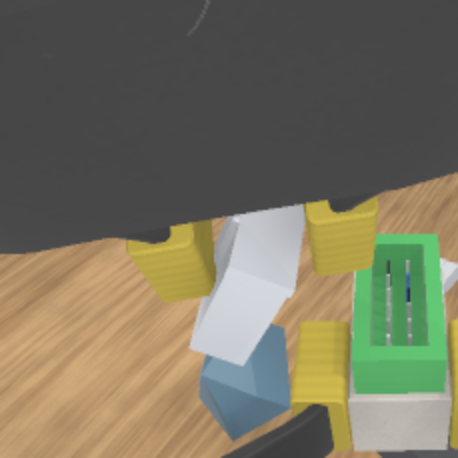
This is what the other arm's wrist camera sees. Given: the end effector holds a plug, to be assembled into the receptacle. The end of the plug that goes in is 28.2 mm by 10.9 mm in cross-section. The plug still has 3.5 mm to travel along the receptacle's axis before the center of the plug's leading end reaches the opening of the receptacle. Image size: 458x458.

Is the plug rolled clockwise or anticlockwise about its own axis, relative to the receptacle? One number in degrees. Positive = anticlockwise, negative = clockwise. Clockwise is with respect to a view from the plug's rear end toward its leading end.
0
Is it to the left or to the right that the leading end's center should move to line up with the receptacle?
Right
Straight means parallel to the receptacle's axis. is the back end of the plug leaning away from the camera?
no
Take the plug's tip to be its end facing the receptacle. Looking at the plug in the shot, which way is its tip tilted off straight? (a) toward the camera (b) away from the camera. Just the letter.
b
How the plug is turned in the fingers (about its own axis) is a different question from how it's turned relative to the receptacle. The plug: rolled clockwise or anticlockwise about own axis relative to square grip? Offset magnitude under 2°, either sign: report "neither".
Clockwise
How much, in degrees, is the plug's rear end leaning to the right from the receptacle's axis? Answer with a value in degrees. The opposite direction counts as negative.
+29
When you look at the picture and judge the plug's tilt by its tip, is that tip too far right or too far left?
The tip is too far left.
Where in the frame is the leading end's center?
[228, 301]
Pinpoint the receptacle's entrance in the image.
[398, 291]
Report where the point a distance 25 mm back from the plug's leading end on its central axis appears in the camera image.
[272, 219]
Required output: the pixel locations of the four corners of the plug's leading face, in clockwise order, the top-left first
[216, 243], [262, 261], [242, 367], [188, 349]
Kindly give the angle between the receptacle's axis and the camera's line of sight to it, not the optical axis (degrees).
43°
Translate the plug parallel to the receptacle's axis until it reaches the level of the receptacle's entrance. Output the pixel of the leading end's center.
[231, 313]
